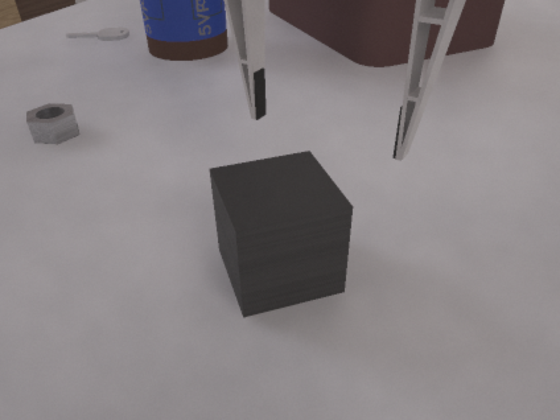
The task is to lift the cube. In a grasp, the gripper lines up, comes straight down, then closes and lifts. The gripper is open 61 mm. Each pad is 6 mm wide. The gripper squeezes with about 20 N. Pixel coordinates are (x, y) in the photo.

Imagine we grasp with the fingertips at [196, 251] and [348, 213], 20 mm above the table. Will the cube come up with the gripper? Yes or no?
Yes
